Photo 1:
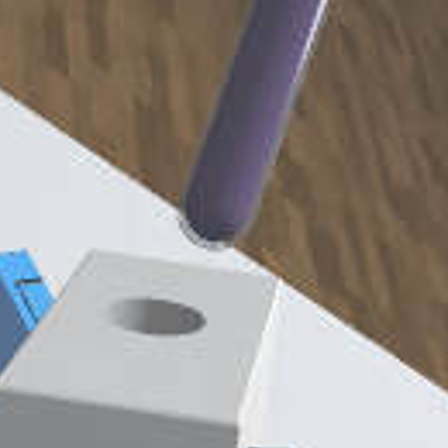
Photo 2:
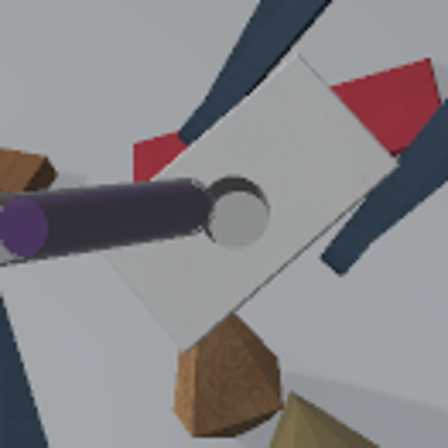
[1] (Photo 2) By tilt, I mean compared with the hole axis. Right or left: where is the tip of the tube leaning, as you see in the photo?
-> right

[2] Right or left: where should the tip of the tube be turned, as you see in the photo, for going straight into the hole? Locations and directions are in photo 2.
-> left

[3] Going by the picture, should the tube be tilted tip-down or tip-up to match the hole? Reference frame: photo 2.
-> tip-down

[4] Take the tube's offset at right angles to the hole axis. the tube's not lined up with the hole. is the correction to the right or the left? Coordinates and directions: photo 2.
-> to the right

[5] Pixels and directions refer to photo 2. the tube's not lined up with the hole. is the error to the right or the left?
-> to the left
